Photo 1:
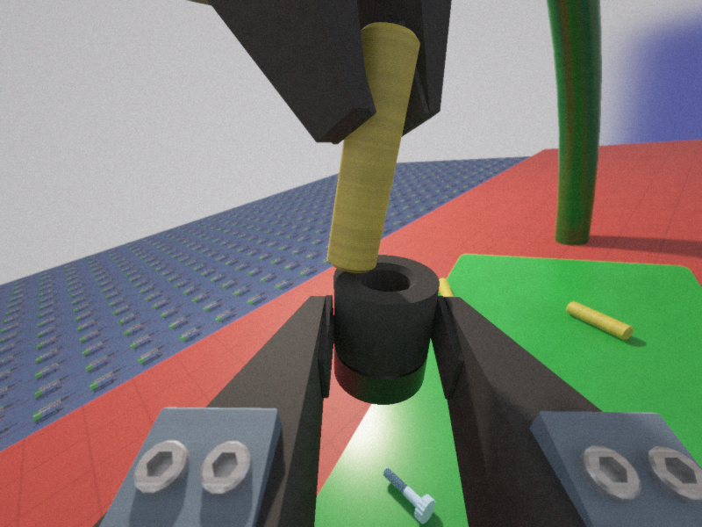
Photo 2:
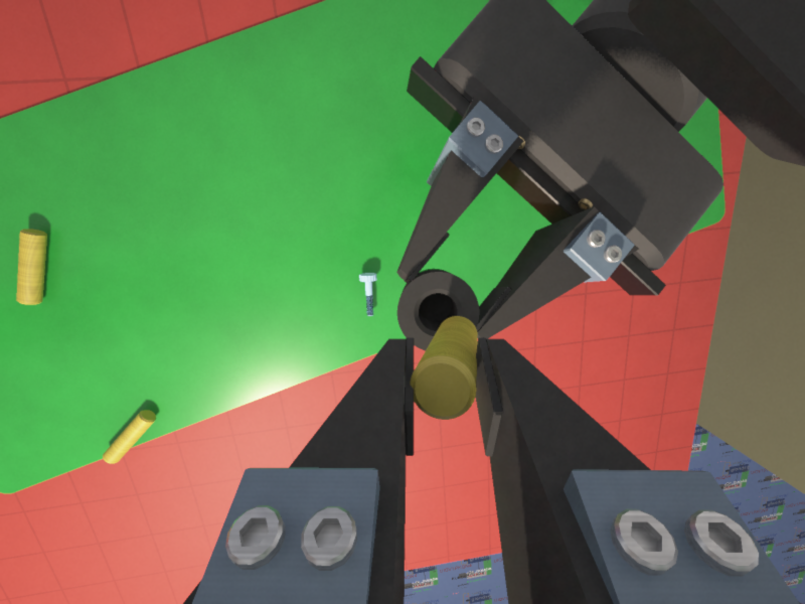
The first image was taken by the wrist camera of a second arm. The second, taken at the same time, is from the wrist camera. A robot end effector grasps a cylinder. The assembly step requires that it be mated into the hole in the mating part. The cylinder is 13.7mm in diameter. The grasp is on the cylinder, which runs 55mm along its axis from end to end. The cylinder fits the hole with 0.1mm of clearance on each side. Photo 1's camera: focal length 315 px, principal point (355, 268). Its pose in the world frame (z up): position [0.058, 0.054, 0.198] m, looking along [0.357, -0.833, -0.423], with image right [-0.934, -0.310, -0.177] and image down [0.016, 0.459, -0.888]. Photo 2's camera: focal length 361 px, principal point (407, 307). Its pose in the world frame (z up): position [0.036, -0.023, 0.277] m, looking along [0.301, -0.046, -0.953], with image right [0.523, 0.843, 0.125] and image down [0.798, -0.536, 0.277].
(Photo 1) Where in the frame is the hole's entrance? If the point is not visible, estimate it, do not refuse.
(386, 275)
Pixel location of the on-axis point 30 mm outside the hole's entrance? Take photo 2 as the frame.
(444, 330)
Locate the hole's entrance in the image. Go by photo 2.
(438, 313)
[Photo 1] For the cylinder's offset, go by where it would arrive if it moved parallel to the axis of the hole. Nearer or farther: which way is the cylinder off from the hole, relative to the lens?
Farther
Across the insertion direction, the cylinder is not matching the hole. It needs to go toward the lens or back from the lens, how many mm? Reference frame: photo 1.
Toward the lens, 1 mm.
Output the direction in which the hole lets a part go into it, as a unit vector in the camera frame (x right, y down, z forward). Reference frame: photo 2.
[0.02, -0.14, 0.99]
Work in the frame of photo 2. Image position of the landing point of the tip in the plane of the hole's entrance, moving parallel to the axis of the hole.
(456, 333)
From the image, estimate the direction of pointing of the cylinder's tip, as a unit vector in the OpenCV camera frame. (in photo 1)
[-0.16, 0.93, 0.34]
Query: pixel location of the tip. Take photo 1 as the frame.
(350, 265)
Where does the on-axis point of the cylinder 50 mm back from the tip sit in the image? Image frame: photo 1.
(386, 58)
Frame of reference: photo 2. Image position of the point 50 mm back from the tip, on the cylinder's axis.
(444, 382)
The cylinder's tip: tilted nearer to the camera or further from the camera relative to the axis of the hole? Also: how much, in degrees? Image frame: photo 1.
Nearer, 6°
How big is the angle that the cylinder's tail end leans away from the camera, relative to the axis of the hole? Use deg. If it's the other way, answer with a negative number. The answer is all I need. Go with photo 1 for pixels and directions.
6
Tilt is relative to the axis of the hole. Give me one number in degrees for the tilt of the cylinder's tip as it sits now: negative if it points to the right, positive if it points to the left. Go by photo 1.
+7°
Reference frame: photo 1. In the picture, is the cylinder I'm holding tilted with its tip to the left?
Yes
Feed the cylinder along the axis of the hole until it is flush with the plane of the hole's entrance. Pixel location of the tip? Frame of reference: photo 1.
(350, 272)
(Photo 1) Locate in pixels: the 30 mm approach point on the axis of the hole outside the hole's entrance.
(395, 163)
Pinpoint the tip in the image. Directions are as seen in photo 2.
(457, 334)
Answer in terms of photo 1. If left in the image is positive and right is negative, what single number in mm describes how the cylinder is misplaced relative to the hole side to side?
+10 mm
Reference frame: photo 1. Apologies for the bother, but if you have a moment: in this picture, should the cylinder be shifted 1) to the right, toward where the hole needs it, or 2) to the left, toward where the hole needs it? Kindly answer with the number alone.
1
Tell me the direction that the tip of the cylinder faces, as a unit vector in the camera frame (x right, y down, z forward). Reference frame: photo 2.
[0.19, -0.13, 0.97]
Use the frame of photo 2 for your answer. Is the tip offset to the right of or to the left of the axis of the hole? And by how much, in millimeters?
Right, 7 mm
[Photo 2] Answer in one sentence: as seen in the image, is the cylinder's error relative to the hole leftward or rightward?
Its error is rightward.
